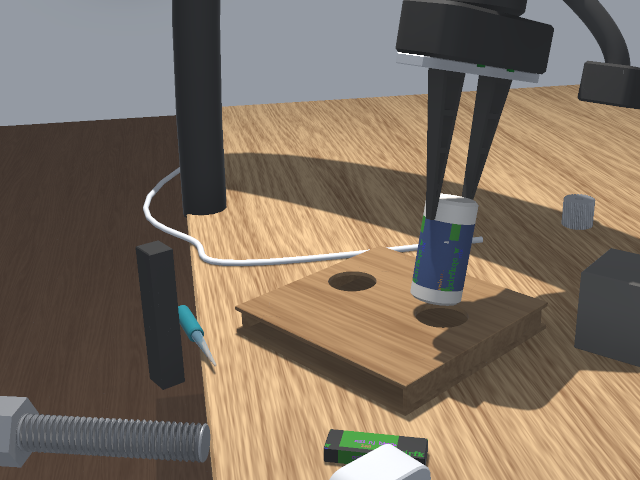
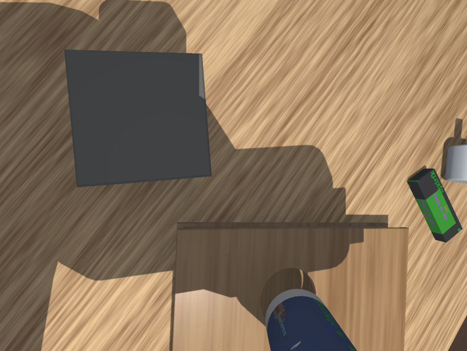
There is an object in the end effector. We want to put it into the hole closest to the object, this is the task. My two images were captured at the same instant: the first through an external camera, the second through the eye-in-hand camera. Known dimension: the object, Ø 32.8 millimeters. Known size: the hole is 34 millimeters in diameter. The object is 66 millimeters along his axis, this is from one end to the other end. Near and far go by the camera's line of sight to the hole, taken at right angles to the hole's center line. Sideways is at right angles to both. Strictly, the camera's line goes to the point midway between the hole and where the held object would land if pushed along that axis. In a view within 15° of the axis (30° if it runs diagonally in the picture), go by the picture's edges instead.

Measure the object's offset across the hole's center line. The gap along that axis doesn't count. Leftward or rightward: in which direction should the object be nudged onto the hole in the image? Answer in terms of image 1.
Rightward
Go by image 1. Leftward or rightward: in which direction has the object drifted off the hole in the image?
Leftward
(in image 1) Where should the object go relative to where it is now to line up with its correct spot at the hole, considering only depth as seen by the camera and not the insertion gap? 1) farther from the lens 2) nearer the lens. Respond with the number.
2
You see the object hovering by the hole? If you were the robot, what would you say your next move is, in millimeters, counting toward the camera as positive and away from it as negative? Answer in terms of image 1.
+3.9 mm
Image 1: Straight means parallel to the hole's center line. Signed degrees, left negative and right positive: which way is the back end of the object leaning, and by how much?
+8°
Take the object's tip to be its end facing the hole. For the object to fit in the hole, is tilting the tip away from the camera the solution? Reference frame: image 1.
Yes
